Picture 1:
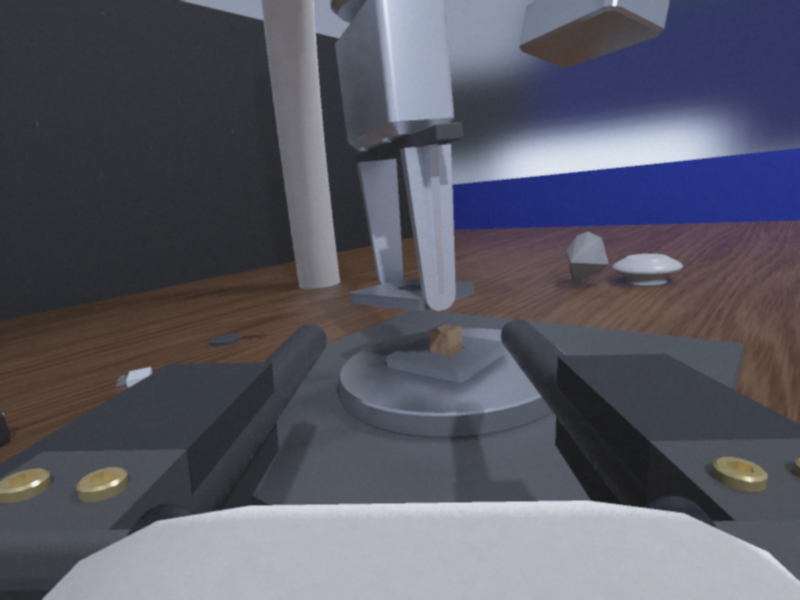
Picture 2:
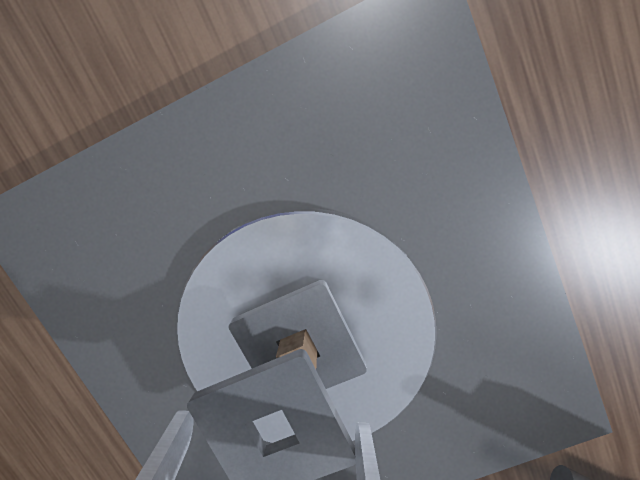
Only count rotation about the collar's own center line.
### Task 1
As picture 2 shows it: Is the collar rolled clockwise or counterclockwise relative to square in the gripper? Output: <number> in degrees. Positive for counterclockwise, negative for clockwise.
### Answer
29
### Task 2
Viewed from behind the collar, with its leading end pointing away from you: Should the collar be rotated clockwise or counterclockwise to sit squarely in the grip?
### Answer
clockwise
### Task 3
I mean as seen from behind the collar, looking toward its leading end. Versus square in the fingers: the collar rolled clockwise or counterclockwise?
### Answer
counterclockwise
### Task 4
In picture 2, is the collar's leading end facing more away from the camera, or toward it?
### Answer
away
